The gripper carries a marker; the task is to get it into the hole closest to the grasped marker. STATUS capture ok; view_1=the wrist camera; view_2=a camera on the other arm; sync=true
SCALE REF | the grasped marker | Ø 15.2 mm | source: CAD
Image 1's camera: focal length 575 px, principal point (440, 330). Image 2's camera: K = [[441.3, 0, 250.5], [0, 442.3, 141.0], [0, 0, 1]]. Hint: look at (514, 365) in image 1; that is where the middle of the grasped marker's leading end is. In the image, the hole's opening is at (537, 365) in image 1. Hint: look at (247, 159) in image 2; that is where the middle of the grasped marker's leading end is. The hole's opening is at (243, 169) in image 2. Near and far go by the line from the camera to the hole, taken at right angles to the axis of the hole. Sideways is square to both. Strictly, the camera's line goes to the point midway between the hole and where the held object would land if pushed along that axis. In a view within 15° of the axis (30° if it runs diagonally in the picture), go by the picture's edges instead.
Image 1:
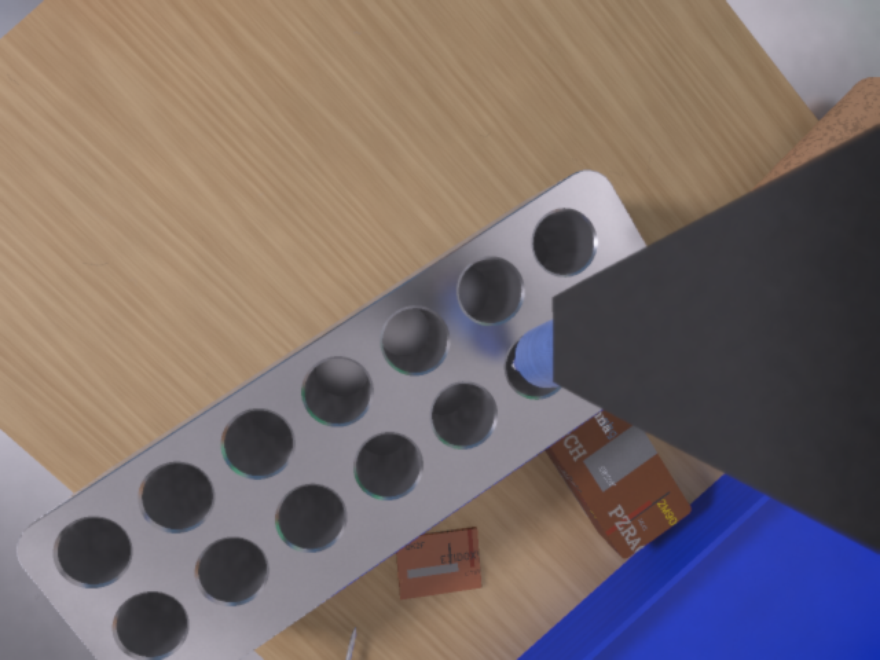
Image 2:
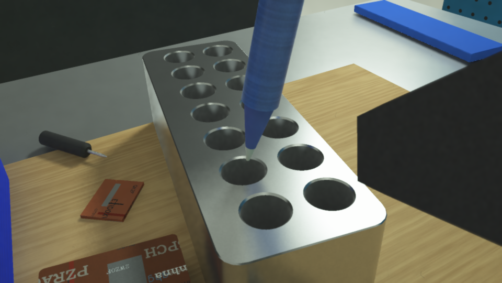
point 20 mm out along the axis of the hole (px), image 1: (560, 375)
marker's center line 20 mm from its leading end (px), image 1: (534, 359)
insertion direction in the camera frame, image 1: [-0.14, -0.07, 0.99]
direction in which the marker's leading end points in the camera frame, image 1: [-0.13, 0.13, 0.98]
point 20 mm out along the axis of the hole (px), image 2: (241, 129)
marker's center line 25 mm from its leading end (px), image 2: (258, 111)
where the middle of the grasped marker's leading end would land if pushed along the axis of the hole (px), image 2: (247, 160)
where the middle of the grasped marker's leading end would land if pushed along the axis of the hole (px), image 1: (514, 365)
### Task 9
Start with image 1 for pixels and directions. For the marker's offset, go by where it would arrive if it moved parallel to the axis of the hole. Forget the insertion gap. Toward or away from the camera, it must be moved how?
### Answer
Away from the camera
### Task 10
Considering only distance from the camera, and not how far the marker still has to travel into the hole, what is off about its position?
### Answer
It is too close to the camera
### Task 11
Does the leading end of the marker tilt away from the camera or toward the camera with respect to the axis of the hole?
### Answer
away
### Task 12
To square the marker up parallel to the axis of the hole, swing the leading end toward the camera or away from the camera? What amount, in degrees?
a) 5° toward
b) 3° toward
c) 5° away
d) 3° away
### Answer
a
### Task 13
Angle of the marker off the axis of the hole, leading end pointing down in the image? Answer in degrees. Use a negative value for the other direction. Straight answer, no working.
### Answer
10
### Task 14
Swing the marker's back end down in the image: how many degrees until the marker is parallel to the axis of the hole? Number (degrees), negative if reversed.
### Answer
10
